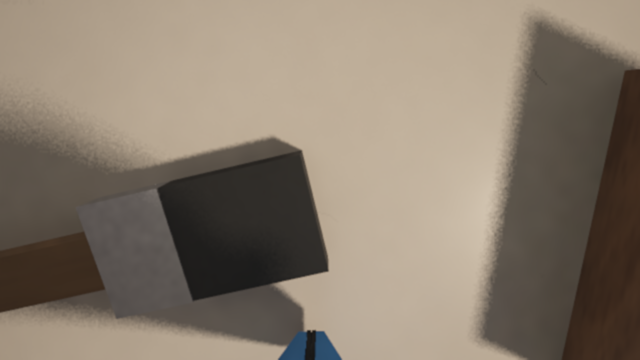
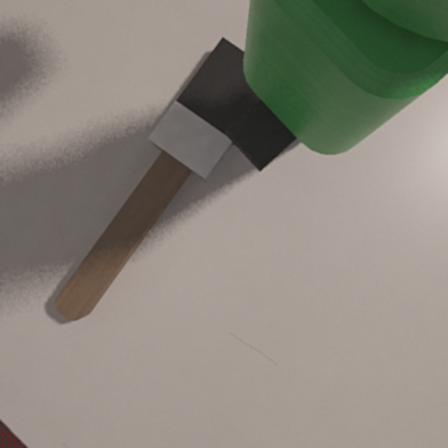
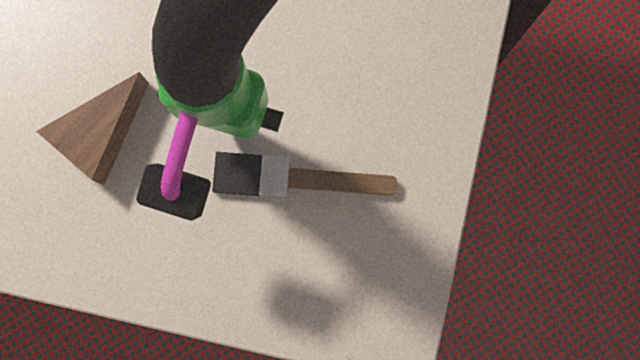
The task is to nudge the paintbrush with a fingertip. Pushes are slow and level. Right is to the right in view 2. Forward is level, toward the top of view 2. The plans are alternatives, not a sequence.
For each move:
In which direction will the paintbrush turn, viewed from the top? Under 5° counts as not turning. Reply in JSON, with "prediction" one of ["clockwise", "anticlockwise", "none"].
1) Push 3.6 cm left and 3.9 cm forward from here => {"prediction": "anticlockwise"}
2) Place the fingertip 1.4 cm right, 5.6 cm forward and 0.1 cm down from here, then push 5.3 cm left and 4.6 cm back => {"prediction": "none"}
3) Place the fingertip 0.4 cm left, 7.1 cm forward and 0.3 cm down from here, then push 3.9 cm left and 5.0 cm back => {"prediction": "none"}
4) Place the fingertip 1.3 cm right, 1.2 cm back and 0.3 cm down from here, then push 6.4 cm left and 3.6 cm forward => {"prediction": "anticlockwise"}
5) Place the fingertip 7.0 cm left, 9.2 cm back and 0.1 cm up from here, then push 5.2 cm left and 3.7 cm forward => {"prediction": "clockwise"}
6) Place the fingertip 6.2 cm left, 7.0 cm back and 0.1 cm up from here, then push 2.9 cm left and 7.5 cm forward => {"prediction": "clockwise"}
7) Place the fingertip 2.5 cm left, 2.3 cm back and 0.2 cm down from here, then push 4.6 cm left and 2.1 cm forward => {"prediction": "anticlockwise"}
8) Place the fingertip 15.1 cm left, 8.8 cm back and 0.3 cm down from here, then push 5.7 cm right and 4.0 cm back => {"prediction": "anticlockwise"}
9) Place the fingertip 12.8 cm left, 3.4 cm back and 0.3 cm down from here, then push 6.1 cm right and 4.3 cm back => {"prediction": "anticlockwise"}
